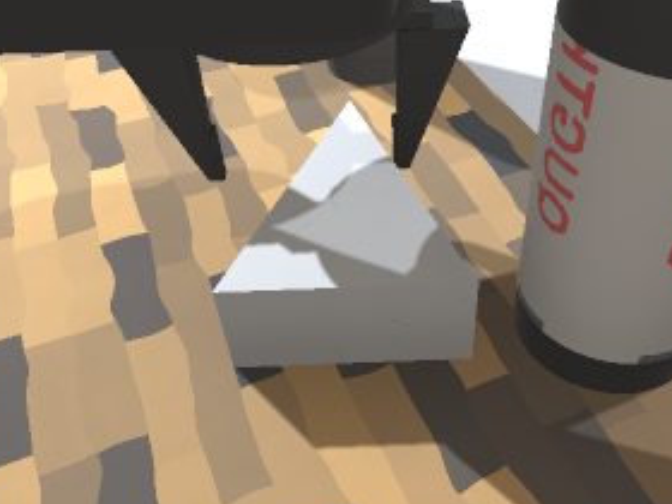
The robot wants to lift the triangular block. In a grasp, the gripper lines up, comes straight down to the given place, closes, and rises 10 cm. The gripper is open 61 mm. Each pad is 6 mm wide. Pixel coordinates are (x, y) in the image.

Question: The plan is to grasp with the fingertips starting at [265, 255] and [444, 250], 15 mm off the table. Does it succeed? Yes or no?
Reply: Yes
